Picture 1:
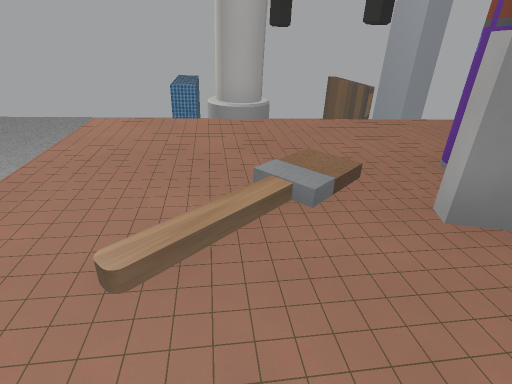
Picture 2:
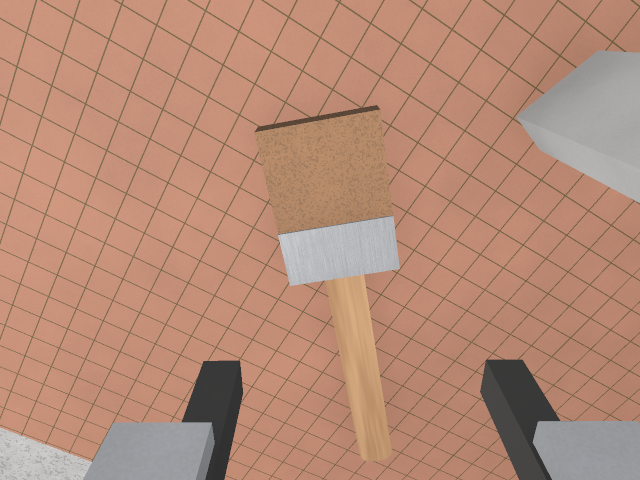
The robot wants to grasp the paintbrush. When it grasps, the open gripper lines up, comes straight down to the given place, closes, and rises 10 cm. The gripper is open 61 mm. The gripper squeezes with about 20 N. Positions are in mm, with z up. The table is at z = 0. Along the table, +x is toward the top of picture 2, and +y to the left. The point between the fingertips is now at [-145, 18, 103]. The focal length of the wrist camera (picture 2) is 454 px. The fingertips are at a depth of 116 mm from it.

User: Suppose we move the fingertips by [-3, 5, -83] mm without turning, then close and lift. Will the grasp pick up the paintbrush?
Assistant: No.

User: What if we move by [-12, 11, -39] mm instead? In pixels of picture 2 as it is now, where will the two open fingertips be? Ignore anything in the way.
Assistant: [230, 323] and [406, 323]

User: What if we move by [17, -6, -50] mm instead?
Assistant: [278, 233] and [458, 232]
